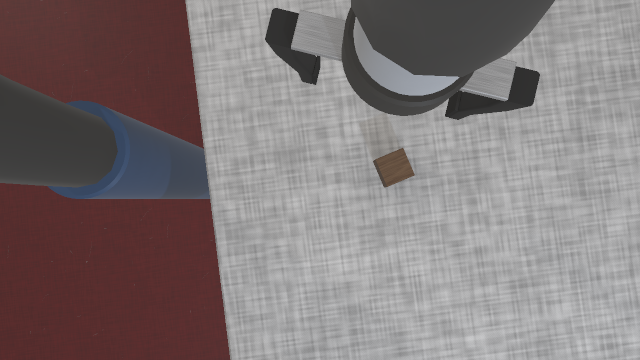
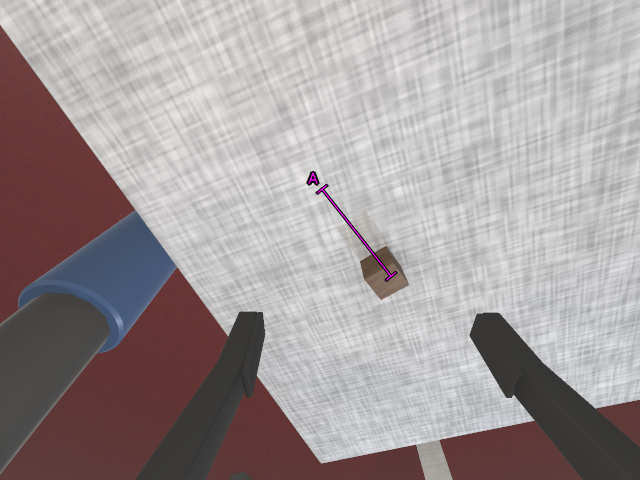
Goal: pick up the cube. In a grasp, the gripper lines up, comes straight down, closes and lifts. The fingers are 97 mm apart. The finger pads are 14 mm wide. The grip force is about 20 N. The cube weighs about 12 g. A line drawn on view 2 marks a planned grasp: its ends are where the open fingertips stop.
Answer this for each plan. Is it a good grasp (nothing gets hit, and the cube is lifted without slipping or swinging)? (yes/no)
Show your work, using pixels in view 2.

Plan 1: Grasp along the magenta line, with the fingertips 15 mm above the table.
Open fingertips: (322, 189) and (391, 276)
Way in: a finger hits the cube at (388, 289).
Answer: no
